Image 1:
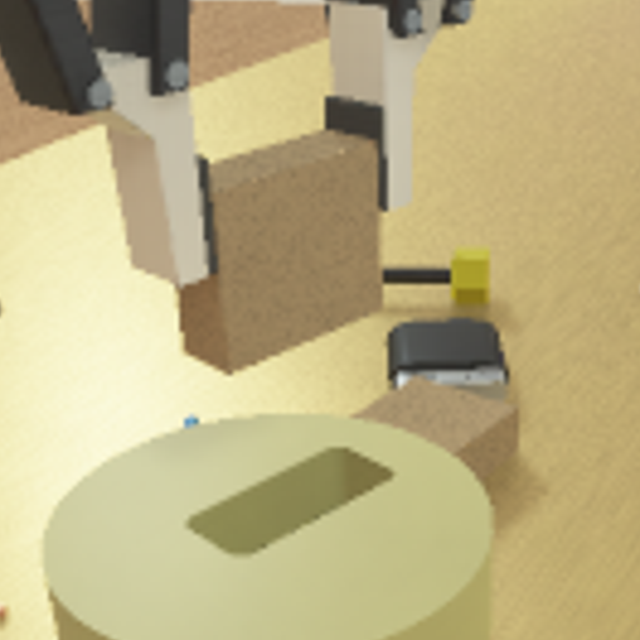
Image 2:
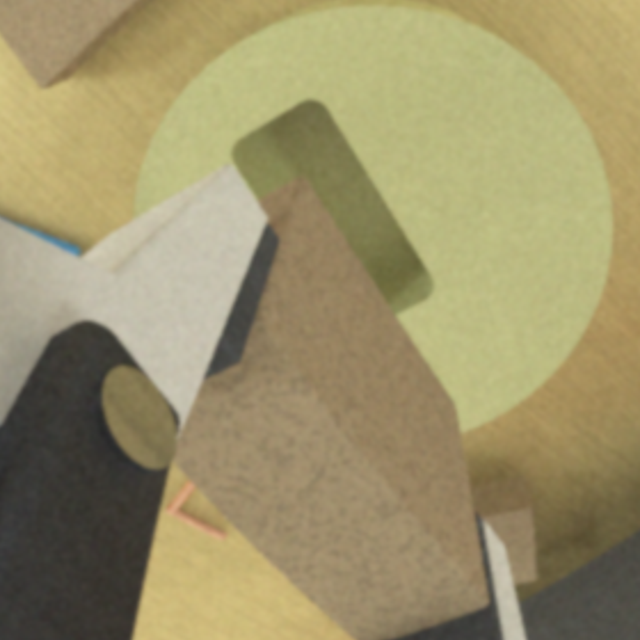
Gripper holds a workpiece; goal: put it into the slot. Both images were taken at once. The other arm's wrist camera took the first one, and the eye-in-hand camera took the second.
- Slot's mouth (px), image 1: [292, 498]
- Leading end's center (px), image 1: [285, 330]
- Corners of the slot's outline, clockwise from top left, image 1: [178, 522], [337, 443], [401, 473], [239, 561]
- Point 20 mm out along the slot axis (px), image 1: [285, 417]
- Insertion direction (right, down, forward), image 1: [0.05, 0.89, 0.46]
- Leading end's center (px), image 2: [337, 326]
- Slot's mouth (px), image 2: [335, 223]
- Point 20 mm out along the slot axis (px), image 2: [328, 267]
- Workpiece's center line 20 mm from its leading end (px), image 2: [328, 416]
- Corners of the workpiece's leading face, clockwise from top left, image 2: [204, 230], [303, 173], [458, 407], [366, 449]
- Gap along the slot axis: 40.9 mm
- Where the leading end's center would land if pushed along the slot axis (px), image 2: [348, 218]
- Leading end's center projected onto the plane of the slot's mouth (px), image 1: [298, 503]
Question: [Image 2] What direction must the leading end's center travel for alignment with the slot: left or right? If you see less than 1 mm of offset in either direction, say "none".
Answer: Left
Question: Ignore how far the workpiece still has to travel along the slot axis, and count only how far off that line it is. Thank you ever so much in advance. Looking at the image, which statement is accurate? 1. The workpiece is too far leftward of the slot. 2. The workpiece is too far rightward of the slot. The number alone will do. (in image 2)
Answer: 2
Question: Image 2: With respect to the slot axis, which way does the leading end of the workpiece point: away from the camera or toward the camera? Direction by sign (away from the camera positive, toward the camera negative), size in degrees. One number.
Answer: 0
